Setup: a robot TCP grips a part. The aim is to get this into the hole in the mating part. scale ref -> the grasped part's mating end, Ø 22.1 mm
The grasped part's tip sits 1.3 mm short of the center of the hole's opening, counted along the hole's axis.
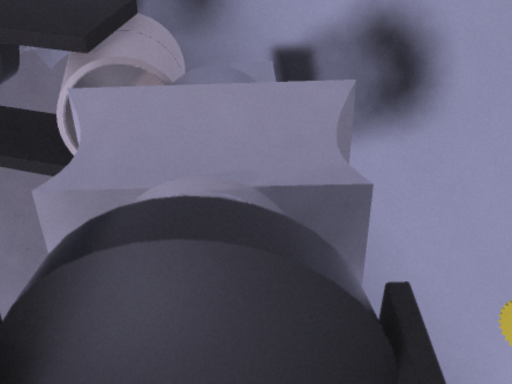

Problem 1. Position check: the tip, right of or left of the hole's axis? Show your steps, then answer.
Tip at (216, 115), hole at (122, 120)
Gap along the axis ≈ 1.3 mm
Pushed straight in, it lands at (216, 112)
Its miss has a component of 93.9 px right
Scale that way ≈ 5.02 px/mm
Offset = 93.9 / 5.02 = 18.7 mm
Answer: Right
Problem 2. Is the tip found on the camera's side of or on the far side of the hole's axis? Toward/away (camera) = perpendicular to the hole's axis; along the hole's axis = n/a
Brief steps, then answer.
Tip at (216, 115), hole at (122, 120)
Gap along the axis ≈ 1.3 mm
Pushed straight in, it lands at (216, 112)
Its miss has a component of 9.6 px towards the camera
Scale that way ≈ 4.7 px/mm
Offset = 9.6 / 4.7 = 2.0 mm
Answer: Camera's side
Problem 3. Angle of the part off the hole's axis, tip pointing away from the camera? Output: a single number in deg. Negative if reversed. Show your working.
If it were straight, the part would be seen about 26° from end-on
It's seen about 30° from end-on
Its back end leans 30 - 26 = 4° away from the camera, so its tip points towards the camera
Answer: -4
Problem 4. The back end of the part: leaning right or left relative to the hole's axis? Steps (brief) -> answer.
Tip at (216, 115)
50 mm back along its center line: (202, 285)
If it were straight, that would be at (230, 268)
The difference has a component of 26.8 px left
At about 6.54 px/mm, that's 26.8 / 6.54 = 4.1 mm
Its back end leans asin(4.1 / 50) = 5° that way, so its tip points right
Answer: Left
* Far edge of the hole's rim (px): (124, 170)
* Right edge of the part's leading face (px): (269, 118)
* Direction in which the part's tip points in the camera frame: [0.05, -0.73, 0.68]
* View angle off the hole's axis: 27 degrees
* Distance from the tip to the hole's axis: 18.8 mm
